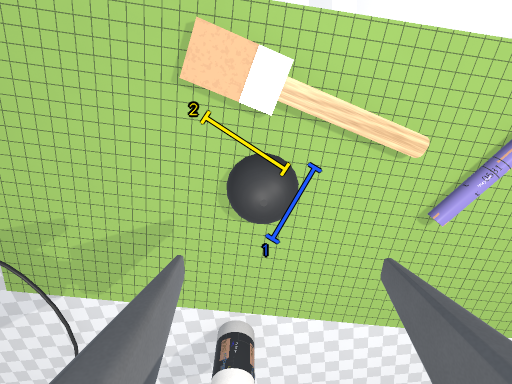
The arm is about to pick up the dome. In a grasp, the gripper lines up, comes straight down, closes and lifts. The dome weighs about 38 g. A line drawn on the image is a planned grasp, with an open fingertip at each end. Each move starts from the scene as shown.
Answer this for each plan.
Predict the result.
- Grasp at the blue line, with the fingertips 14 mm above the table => A finger catches its edge, and pushes it aside.
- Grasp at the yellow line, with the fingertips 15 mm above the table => A finger hits the dome on the way in.
